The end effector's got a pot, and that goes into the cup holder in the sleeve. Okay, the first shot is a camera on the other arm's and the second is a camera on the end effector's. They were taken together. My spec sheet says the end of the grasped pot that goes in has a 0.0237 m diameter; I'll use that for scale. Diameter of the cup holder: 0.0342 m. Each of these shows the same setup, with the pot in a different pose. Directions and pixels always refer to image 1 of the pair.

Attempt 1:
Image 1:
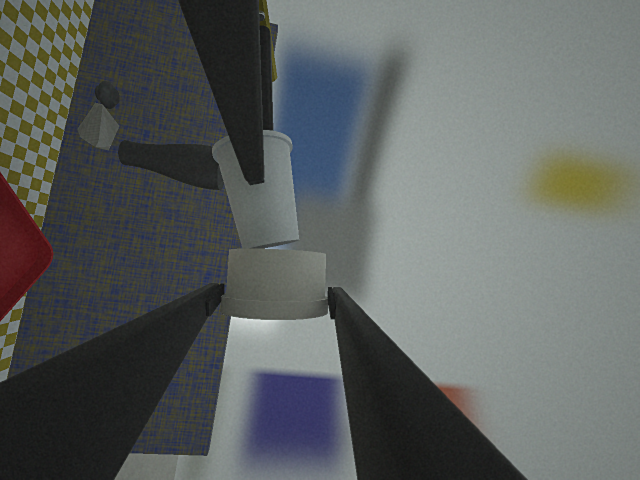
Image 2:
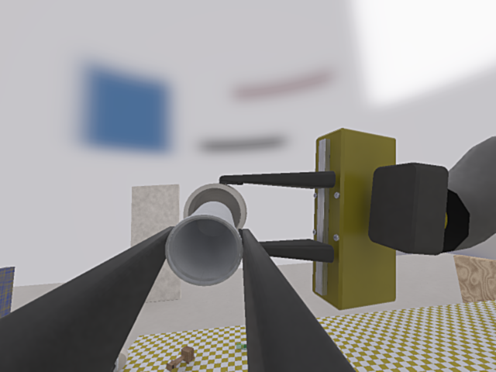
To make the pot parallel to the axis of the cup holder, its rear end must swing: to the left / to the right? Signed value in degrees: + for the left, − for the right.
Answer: -14

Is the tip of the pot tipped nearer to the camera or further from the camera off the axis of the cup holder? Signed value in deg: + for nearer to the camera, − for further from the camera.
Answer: -1

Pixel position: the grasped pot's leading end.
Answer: [271, 245]

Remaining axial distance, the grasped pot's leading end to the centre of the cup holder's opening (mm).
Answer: 3.0 mm

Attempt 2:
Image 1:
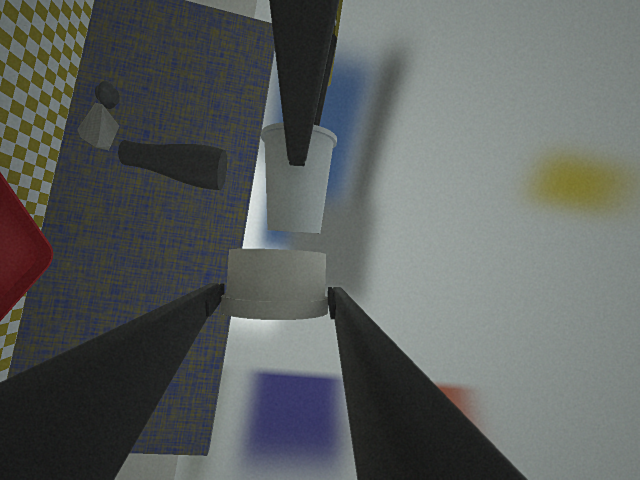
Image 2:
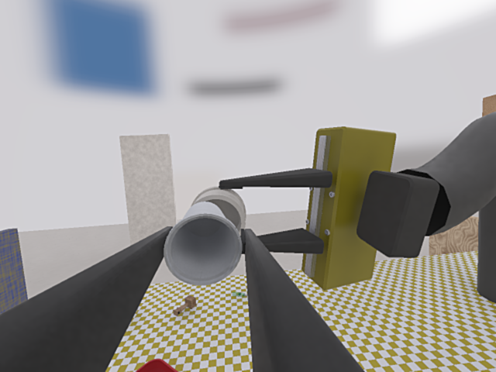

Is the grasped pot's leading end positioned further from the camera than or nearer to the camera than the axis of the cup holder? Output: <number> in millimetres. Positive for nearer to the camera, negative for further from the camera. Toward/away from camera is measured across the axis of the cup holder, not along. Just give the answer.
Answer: -6.4

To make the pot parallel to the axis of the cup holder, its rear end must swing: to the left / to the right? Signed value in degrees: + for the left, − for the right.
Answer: 0

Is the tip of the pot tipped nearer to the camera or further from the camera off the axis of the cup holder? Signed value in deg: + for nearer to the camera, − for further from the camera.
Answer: -8

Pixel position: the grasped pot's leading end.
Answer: [294, 231]

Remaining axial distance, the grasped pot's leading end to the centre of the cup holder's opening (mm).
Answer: 10.1 mm

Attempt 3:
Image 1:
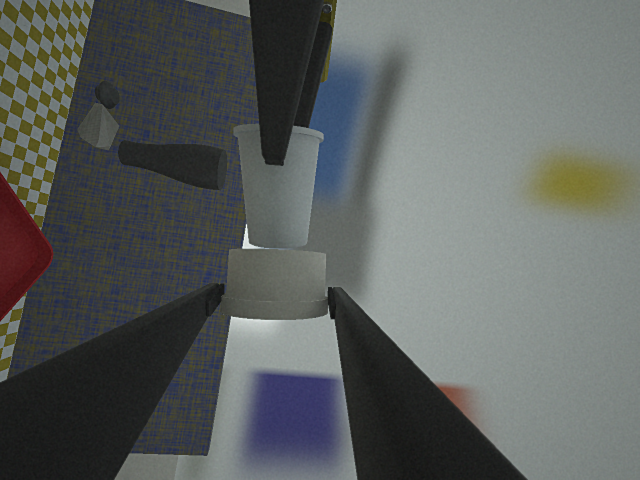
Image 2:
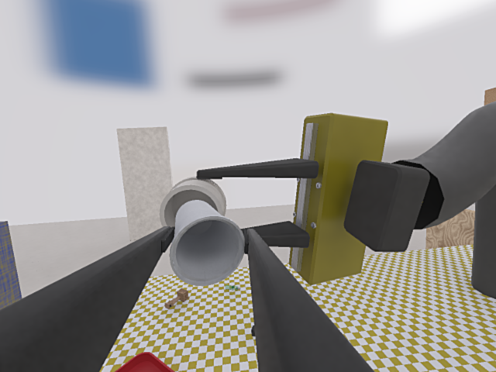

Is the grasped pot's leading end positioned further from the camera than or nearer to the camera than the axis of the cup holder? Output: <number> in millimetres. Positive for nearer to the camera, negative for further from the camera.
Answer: +3.3

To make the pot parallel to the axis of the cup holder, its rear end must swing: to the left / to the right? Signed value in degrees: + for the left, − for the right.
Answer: -2

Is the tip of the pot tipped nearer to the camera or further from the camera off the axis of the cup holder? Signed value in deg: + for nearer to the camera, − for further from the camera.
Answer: -18

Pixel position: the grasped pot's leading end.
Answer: [278, 241]

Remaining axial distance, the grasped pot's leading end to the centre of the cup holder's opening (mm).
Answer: 4.3 mm
